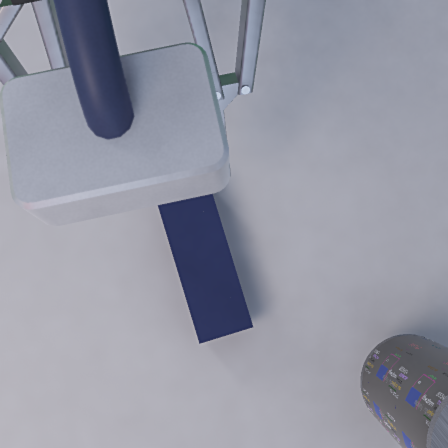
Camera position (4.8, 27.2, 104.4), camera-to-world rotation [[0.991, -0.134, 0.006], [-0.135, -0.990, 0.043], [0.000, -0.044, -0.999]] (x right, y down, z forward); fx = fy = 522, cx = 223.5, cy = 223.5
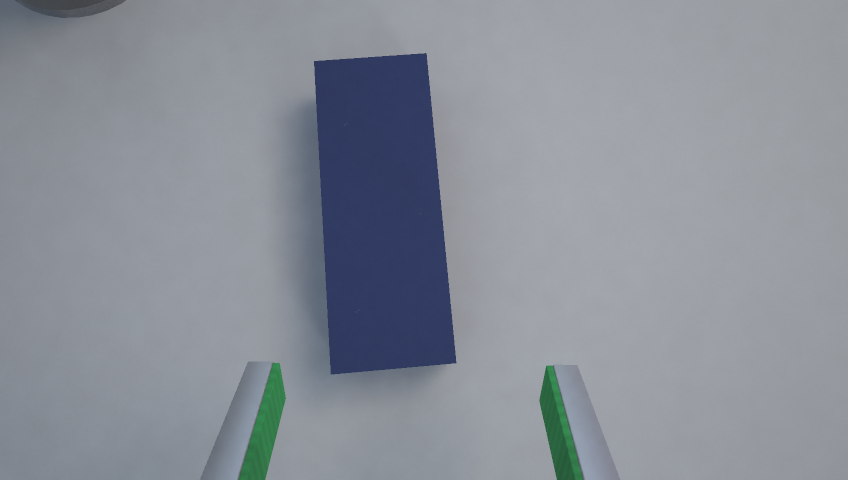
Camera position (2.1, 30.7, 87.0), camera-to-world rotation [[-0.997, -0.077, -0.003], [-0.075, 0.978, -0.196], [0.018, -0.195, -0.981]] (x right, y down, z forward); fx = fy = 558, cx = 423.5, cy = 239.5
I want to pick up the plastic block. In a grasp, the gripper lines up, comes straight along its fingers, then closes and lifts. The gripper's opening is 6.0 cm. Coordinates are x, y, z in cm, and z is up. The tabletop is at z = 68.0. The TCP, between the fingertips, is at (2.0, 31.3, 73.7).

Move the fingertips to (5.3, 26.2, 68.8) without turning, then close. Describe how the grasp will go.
A finger hits the plastic block on the way in.
